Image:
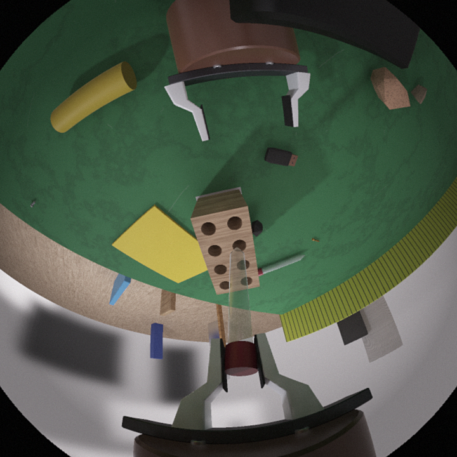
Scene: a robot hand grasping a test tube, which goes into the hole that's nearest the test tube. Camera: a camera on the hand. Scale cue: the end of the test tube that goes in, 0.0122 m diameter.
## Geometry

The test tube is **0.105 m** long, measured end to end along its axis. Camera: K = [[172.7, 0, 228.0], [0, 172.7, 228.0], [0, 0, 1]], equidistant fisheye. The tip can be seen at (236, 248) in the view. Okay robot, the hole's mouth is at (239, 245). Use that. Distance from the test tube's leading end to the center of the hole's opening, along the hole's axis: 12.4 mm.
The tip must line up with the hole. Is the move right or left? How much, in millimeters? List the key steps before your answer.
Tip at (236, 248), hole at (239, 245)
Gap along the axis ≈ 12.4 mm
Pushed straight in, it lands at (235, 241)
Its miss has a component of 3.0 px left
Scale that way ≈ 1.05 px/mm
Offset = 3.0 / 1.05 = 2.9 mm
=> Right, 2.9 mm
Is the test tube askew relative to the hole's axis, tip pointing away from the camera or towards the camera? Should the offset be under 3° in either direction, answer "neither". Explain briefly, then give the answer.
If it were straight, the test tube would be seen about 33° from end-on
It's seen about 32° from end-on
Its rear end leans 33 - 32 = 1° towards the camera, so its tip points away from the camera
=> neither
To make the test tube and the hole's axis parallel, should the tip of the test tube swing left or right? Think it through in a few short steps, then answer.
Tip at (236, 248)
50 mm back along its center line: (238, 289)
If it were straight, that would be at (244, 289)
The difference has a component of 5.8 px left
At about 1.54 px/mm, that's 5.8 / 1.54 = 3.8 mm
Its rear end leans asin(3.8 / 50) = 4° that way, so its tip points right
=> Left
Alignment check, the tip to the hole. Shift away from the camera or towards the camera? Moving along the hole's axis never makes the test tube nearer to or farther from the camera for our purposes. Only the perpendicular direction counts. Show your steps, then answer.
Tip at (236, 248), hole at (239, 245)
Gap along the axis ≈ 12.4 mm
Pushed straight in, it lands at (235, 241)
Its miss has a component of 4.8 px towards the camera
Scale that way ≈ 0.89 px/mm
Offset = 4.8 / 0.89 = 5.4 mm
=> Away
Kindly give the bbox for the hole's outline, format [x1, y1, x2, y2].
[232, 239, 246, 251]
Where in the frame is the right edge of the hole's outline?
(246, 244)
